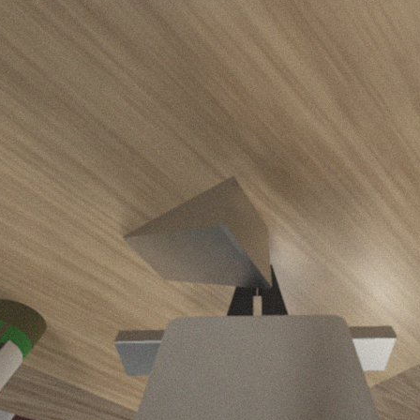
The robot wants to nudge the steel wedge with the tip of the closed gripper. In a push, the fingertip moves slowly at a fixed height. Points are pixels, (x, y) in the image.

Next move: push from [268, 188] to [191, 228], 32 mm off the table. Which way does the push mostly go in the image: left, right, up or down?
left

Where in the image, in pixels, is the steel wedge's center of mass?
[207, 239]

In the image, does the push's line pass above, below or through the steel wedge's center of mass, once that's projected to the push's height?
Above it

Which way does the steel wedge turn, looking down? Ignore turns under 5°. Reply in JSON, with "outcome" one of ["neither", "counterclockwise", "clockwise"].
{"outcome": "counterclockwise"}
